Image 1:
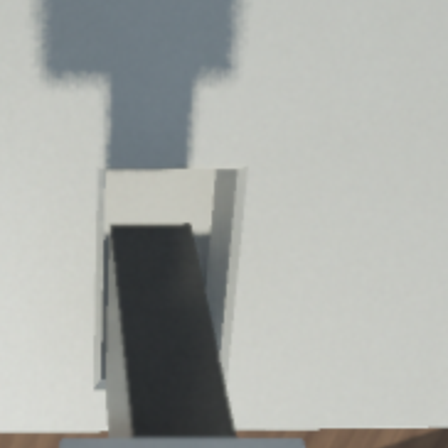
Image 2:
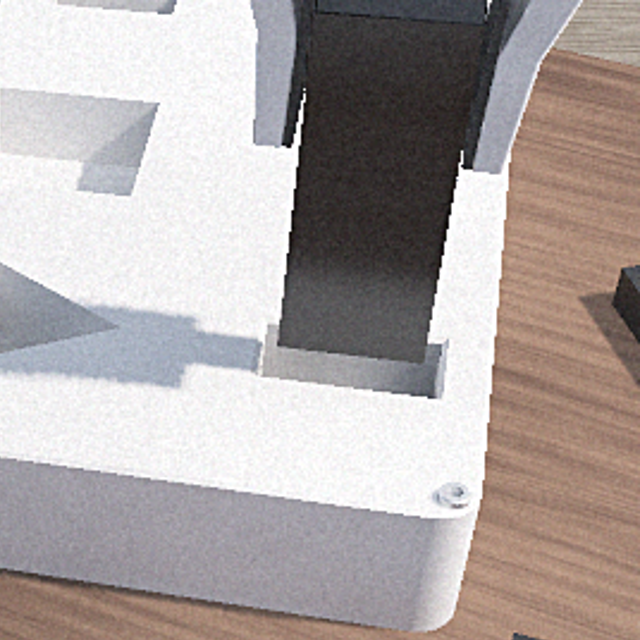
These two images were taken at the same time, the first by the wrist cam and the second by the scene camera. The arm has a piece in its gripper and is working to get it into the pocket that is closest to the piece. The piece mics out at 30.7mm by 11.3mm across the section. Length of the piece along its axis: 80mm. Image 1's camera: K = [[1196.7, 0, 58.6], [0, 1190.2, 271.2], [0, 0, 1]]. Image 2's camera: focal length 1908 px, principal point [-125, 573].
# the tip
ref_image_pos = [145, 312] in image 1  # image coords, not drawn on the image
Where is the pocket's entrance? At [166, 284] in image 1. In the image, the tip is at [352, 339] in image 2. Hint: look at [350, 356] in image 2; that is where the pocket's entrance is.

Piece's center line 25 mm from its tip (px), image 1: [160, 421]
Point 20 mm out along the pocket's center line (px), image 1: [179, 364]
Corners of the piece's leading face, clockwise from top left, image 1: [109, 222], [190, 222], [178, 393], [105, 394]
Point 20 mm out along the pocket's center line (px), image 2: [361, 282]
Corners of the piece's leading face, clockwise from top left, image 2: [283, 315], [427, 332], [423, 365], [276, 347]
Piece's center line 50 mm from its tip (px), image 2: [381, 141]
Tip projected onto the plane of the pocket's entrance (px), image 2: [348, 366]
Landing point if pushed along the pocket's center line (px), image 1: [142, 284]
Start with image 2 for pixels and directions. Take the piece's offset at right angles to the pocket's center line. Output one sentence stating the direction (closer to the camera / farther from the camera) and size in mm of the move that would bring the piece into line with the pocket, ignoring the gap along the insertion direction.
Move it 3.6 mm farther from the camera.
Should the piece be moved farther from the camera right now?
Yes
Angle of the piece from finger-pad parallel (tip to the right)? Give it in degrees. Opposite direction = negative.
2
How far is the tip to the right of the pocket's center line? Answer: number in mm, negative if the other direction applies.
-0.1
